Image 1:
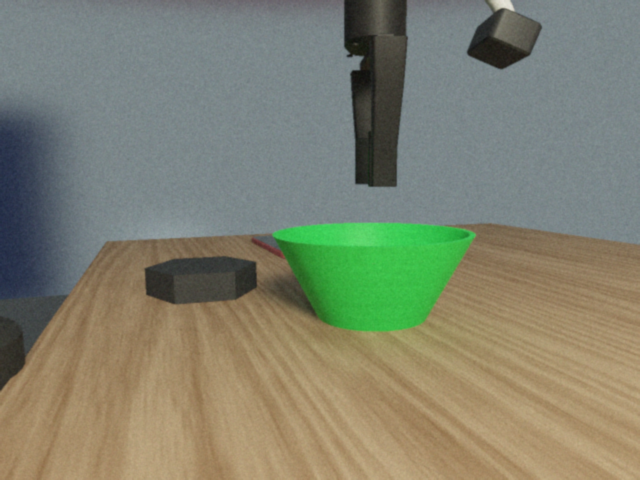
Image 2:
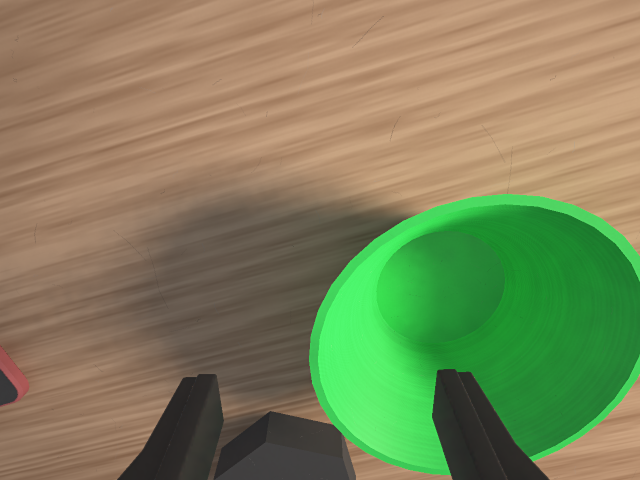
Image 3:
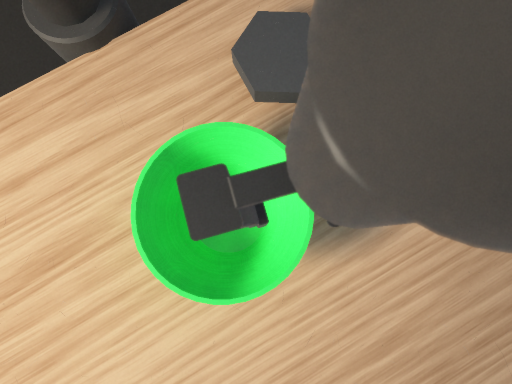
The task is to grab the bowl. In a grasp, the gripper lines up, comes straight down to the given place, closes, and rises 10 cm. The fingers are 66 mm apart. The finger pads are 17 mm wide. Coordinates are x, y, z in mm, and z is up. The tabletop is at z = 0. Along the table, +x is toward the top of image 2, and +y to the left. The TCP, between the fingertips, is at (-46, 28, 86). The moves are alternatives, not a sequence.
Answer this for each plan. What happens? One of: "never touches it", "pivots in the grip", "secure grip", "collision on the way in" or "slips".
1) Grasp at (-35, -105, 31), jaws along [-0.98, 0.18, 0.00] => collision on the way in
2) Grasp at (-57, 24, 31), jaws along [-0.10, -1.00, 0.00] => pivots in the grip
